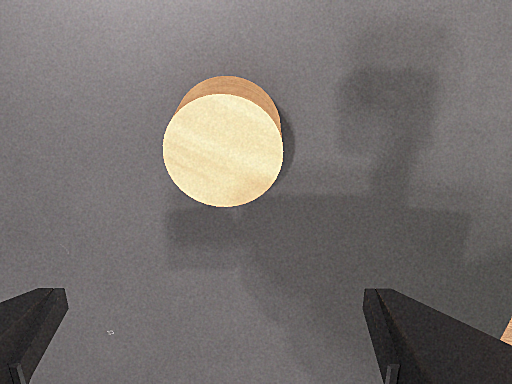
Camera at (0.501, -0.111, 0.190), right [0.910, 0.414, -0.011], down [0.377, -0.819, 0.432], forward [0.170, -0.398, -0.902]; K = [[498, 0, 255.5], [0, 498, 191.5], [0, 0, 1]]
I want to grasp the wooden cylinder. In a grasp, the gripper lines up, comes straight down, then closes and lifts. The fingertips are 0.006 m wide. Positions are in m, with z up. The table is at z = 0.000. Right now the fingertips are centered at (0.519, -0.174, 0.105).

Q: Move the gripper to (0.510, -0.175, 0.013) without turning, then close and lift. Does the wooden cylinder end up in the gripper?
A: Yes
